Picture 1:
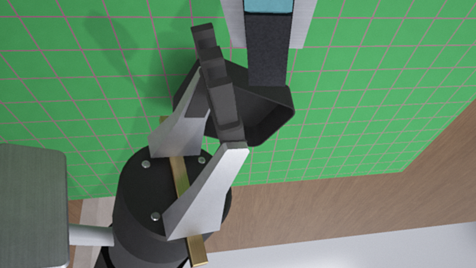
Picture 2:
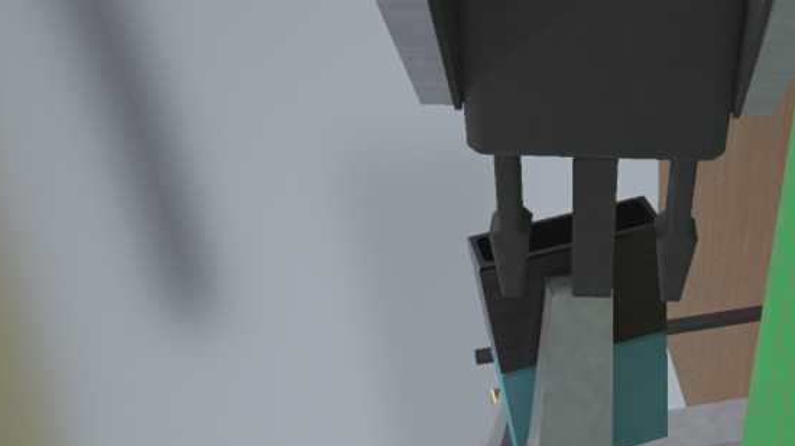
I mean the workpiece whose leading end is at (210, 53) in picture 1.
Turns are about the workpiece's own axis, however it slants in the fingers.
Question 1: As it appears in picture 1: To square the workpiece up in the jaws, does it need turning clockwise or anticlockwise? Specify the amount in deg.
0°
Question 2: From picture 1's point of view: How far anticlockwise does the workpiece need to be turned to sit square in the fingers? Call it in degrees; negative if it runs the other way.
0
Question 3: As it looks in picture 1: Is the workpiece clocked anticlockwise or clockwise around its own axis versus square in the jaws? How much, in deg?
0°
